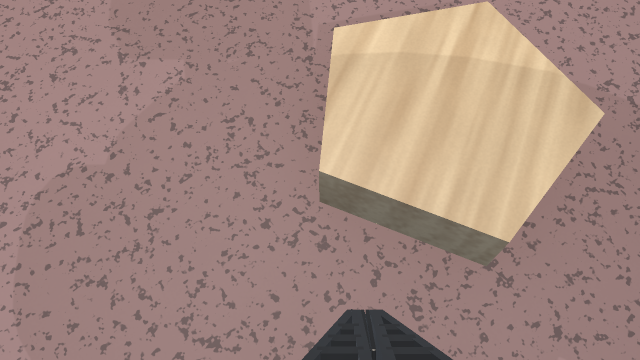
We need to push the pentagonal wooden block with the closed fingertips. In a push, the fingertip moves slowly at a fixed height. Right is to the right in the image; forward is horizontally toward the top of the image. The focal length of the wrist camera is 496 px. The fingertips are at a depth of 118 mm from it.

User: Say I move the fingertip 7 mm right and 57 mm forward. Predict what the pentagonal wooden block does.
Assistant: It slides, and turns clockwise by about 20° (seen from above).

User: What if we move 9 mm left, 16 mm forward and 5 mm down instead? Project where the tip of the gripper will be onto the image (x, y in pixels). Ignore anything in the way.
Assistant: (326, 278)
